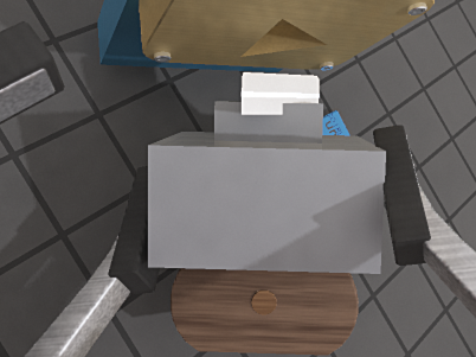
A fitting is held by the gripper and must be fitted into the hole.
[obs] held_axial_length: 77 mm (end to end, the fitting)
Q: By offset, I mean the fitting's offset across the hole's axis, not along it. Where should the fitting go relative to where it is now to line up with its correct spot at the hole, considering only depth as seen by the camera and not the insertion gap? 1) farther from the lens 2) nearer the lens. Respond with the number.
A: 2
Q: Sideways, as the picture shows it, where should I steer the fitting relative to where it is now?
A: Further right
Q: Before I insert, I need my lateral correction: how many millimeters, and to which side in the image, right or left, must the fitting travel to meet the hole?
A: 5 mm, right
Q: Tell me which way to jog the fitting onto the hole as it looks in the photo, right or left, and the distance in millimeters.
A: Right, 5 millimeters
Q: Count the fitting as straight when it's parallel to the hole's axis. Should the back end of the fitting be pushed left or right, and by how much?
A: Right, 9°
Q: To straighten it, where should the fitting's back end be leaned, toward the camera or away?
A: It should be leaned toward the camera.
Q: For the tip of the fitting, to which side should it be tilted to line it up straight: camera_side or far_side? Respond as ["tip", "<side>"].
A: ["tip", "far_side"]
